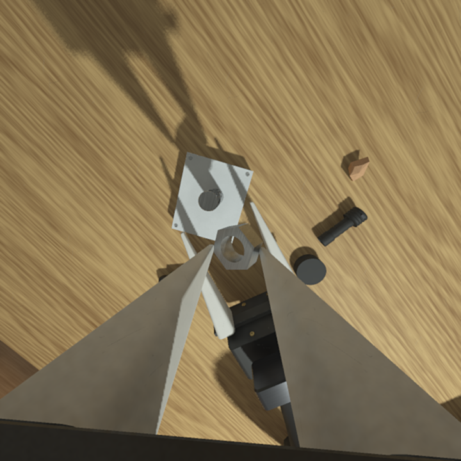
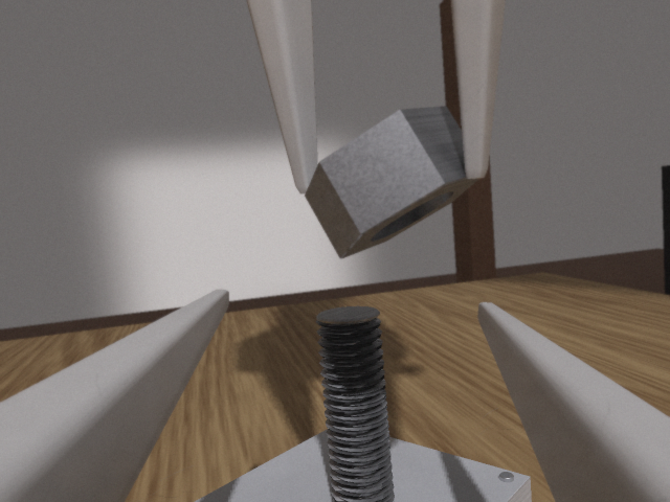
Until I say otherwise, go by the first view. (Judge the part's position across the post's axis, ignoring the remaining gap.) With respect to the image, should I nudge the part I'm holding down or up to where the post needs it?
up
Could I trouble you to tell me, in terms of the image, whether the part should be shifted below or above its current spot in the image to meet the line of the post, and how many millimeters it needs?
Above, 31.7 mm
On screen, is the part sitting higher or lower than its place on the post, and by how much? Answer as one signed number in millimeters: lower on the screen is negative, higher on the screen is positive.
-31.7 mm
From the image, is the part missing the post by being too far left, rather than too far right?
No
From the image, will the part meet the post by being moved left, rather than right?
Yes
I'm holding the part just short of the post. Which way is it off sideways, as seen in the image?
Right.
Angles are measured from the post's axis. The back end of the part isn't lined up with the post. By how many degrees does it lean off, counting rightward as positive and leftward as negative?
-28°
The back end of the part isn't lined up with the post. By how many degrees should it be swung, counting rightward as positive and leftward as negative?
+28°
